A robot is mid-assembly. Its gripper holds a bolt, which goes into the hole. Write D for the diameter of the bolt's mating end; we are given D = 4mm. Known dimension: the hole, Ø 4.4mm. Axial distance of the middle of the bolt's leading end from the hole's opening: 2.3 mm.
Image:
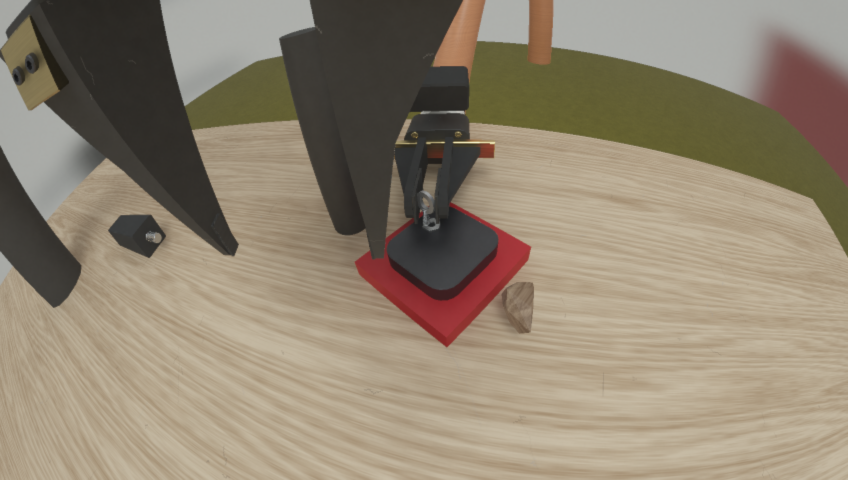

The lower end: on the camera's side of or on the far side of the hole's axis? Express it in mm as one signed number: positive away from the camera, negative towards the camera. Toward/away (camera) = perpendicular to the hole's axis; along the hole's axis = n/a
-1.4
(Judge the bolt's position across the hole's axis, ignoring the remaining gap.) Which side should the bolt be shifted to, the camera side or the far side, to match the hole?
The far side, 1.4 mm.
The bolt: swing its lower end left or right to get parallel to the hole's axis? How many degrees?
Right, 4.2°
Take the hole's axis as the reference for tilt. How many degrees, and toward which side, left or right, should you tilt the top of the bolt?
4.2 degrees, left
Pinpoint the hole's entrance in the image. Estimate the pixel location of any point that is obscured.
[431, 224]
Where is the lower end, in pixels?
[426, 223]
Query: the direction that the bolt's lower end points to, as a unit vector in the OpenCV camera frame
[0.01, 0.72, 0.69]
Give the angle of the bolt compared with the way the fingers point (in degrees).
92.7°
